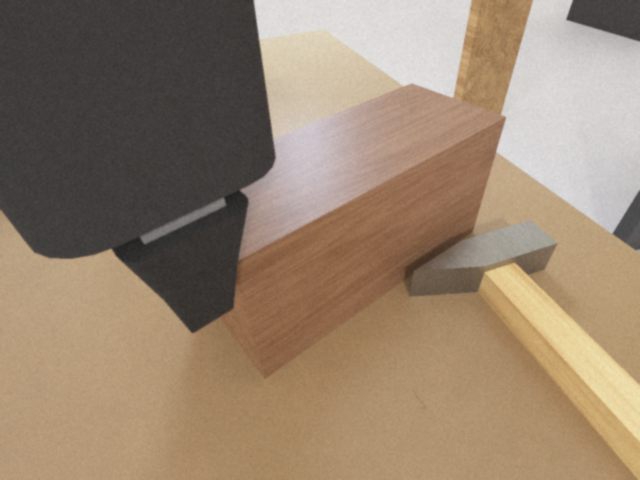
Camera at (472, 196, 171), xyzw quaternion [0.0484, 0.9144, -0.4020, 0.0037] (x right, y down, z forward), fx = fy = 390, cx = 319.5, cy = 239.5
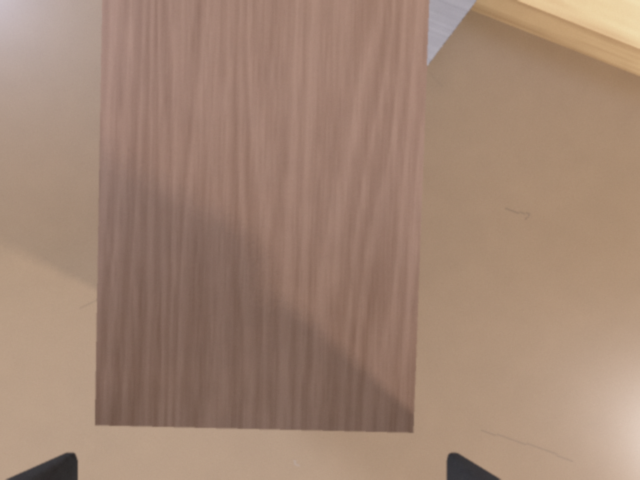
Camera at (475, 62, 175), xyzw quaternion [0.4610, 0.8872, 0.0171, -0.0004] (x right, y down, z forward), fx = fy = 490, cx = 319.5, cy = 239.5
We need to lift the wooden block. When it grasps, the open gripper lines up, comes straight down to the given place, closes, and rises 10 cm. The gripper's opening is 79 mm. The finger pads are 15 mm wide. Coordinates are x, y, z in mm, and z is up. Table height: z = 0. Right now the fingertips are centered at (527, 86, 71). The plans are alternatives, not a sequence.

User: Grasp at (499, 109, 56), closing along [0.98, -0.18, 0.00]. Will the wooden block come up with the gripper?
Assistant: No.

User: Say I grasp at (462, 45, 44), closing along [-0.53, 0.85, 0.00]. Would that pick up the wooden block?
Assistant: Yes.

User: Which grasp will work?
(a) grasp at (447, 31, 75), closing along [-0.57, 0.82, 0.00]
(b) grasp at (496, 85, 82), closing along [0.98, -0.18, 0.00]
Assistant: (a)

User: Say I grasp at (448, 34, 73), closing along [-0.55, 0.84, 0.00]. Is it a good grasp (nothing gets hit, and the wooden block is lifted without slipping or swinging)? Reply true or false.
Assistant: true

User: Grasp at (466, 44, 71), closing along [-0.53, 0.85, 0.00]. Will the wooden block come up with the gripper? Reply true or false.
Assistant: true
